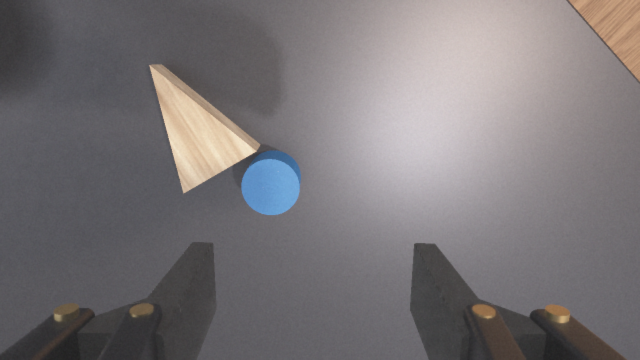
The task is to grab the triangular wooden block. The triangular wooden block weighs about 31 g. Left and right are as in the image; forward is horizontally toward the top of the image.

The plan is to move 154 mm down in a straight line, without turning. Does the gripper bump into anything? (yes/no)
no
